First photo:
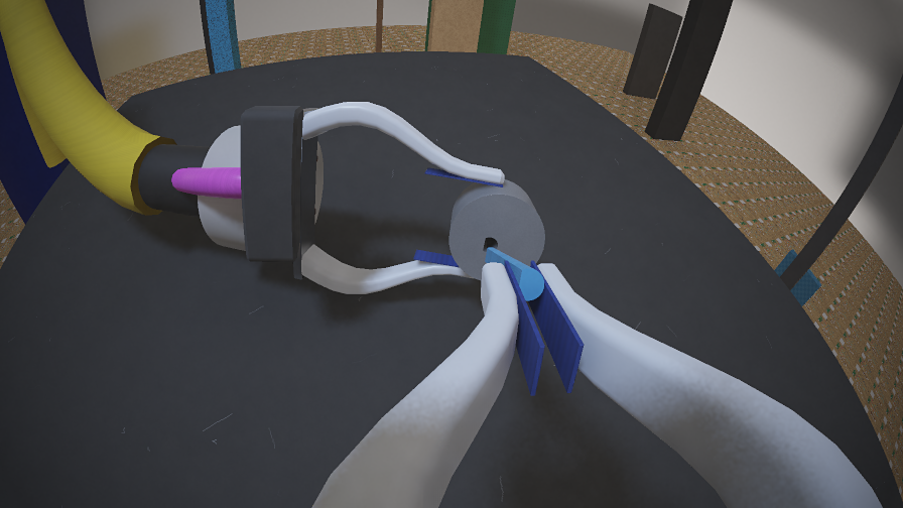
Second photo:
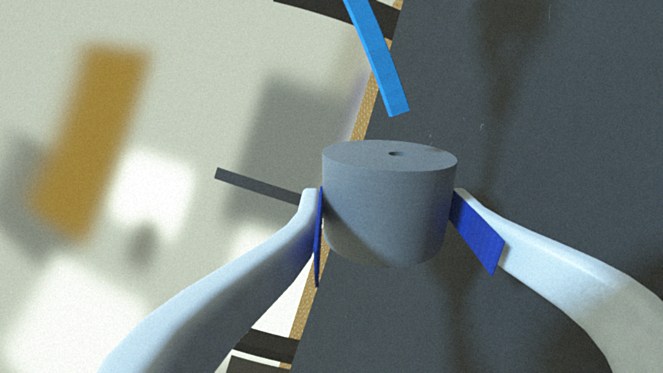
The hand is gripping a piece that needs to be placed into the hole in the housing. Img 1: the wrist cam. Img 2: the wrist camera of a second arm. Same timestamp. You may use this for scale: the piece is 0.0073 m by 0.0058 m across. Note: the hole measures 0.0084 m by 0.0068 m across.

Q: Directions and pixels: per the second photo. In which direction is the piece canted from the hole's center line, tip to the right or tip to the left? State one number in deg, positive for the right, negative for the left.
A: +20
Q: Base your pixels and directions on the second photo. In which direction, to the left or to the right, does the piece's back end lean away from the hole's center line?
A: Left
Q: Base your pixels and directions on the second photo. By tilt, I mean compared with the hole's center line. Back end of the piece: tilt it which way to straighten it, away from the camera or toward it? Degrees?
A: Away from the camera, 7°
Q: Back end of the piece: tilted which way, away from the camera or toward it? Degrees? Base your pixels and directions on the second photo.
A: Toward the camera, 7°
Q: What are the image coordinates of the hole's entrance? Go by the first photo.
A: (489, 245)
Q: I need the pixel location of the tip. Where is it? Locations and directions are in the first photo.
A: (490, 255)
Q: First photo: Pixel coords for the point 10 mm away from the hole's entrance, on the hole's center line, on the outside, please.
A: (490, 254)
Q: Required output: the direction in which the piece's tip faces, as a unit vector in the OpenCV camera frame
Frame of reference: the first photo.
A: [0.00, -0.08, 1.00]
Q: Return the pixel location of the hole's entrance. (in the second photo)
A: (400, 154)
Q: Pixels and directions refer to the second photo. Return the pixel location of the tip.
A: (399, 112)
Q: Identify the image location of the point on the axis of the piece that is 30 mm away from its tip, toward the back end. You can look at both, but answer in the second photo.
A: (366, 26)
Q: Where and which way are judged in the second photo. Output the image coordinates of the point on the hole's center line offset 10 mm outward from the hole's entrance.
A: (402, 124)
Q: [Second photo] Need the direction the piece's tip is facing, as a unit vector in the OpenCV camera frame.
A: [0.37, 0.87, 0.34]
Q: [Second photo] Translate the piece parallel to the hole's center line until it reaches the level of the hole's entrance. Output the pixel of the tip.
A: (397, 154)
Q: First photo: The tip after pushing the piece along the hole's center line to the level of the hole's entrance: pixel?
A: (489, 242)
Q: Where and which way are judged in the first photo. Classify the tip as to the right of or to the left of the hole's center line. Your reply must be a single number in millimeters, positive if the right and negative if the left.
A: 0
